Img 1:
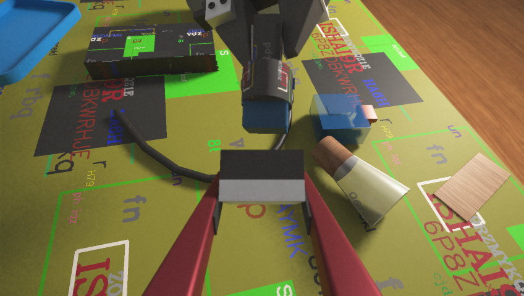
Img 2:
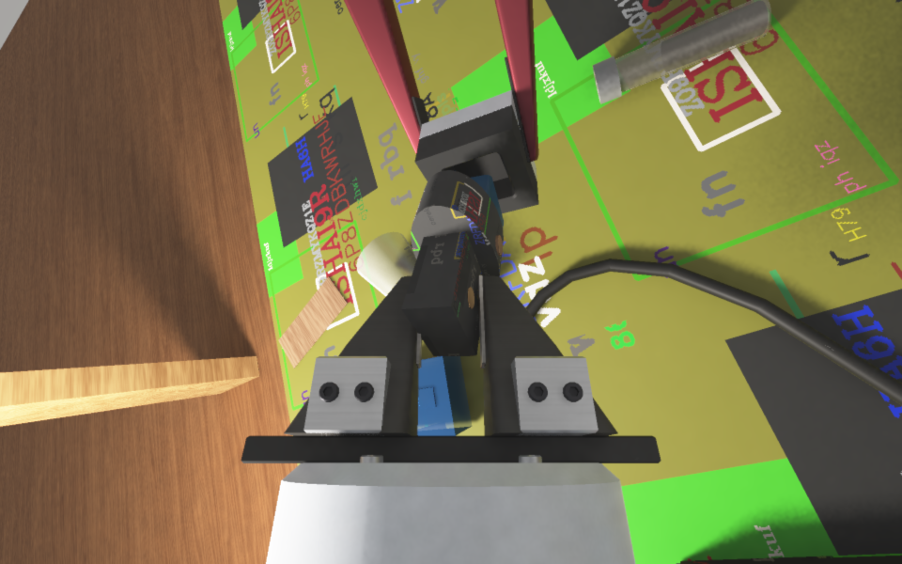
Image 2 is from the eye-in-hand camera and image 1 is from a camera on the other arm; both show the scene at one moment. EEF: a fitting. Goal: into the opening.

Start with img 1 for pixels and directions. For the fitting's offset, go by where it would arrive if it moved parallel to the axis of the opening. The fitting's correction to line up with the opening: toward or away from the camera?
Away
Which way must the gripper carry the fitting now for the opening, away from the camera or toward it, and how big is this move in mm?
Away from the camera, 4.0 mm.
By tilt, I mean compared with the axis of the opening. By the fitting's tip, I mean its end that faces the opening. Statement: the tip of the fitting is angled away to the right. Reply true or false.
false
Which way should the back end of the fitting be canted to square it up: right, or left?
It should be canted left.
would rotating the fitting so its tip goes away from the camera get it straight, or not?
no
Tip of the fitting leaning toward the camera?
No
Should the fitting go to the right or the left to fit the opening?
It should go to the left.
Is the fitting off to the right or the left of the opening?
It's off to the right.
